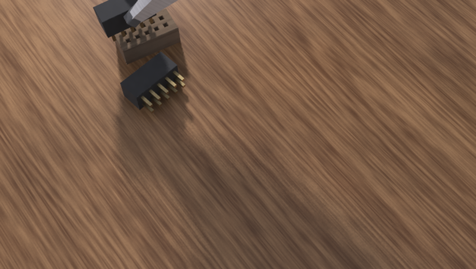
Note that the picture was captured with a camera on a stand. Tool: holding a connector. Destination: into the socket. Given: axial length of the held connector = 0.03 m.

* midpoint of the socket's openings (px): [144, 29]
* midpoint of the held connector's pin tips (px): [131, 27]
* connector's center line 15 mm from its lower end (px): [126, 15]
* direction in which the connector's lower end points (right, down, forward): [0.07, 0.46, 0.89]
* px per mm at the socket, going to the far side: 1.0
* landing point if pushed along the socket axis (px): [131, 30]
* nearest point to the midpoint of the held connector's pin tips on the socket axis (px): [144, 26]
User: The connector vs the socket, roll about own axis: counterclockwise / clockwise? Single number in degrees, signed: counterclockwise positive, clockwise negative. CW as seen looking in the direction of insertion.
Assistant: 0.7
